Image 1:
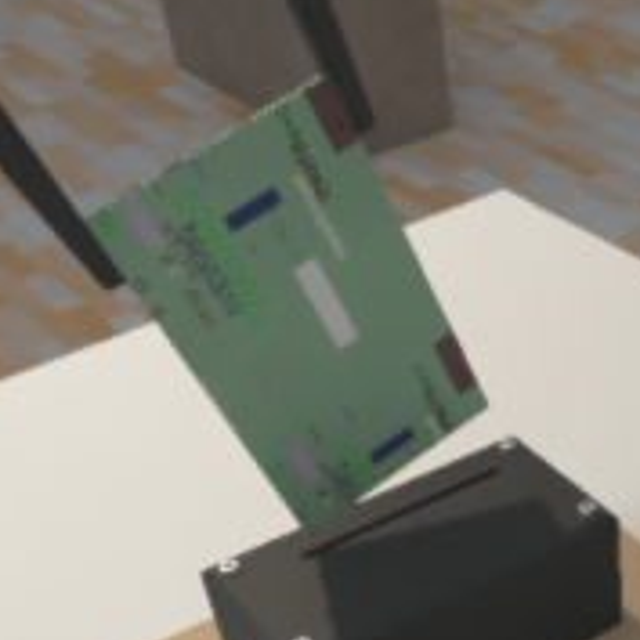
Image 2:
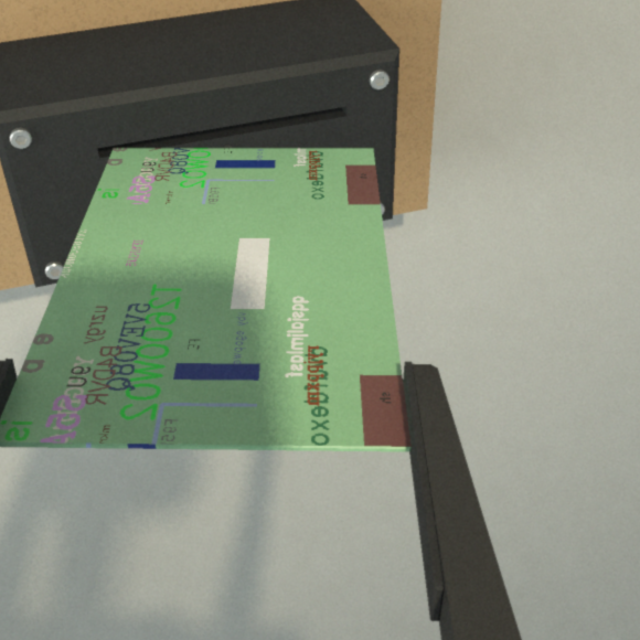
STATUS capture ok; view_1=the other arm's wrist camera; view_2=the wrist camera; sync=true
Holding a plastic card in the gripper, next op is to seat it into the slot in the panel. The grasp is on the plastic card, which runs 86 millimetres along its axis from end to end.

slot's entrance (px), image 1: (405, 511)
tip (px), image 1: (400, 469)
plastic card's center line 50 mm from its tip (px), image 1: (300, 300)
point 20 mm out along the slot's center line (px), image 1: (393, 443)
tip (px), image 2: (242, 149)
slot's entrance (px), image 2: (225, 131)
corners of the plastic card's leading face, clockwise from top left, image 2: (120, 148), (366, 147), (366, 151), (120, 151)
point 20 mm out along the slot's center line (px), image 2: (246, 178)
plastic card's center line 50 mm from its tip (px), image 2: (222, 287)
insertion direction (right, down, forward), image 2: [-0.25, -0.59, 0.76]
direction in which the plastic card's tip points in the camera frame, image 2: [0.03, -0.56, 0.82]
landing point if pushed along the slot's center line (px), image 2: (231, 125)
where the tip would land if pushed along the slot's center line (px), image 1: (407, 506)
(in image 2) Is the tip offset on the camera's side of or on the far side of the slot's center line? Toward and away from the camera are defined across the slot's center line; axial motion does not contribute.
camera's side
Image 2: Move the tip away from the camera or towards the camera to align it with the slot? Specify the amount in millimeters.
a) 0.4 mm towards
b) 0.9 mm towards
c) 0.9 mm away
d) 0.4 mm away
c
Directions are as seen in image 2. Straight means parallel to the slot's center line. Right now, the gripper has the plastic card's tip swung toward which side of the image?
Right
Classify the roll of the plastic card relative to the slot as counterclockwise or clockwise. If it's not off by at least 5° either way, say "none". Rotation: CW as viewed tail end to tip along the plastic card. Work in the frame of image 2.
none
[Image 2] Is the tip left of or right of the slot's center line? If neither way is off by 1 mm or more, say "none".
right
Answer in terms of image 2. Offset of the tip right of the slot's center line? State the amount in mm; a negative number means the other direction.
1.7
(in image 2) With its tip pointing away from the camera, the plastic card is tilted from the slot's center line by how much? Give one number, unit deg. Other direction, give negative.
9
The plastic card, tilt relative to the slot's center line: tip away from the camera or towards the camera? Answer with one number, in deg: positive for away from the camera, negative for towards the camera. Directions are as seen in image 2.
9
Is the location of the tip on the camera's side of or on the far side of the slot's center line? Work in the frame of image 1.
far side
